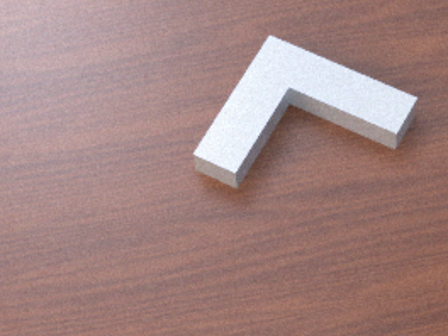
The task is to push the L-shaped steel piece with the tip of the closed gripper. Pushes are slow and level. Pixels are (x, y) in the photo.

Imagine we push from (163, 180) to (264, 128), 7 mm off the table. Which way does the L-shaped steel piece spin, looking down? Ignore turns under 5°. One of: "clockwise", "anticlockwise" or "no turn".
no turn
